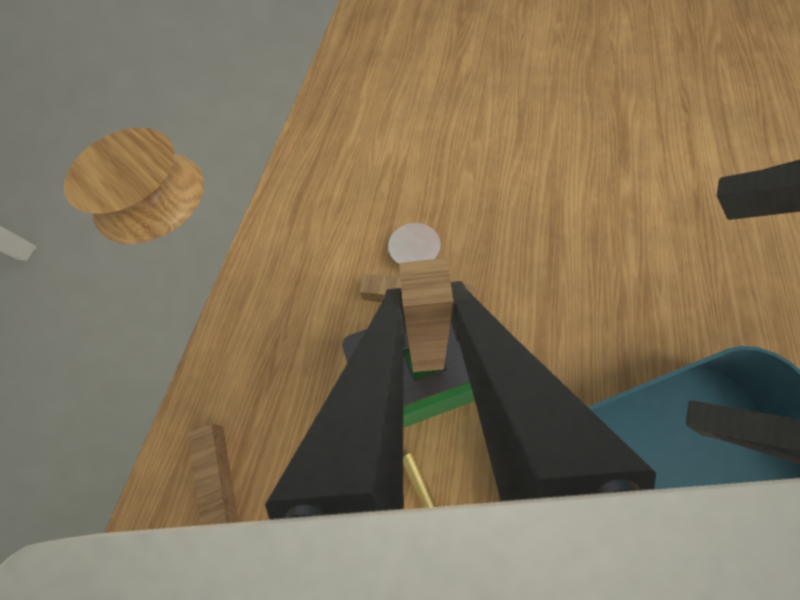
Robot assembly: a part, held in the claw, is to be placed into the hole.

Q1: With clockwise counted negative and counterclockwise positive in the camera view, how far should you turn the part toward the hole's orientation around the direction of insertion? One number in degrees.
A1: +15°
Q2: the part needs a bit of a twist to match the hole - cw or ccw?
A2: ccw
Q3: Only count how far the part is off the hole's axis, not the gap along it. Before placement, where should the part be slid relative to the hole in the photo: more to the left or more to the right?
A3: It should be slid more to the left.
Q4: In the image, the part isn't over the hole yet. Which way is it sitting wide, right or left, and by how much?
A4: Right, 1.8 mm
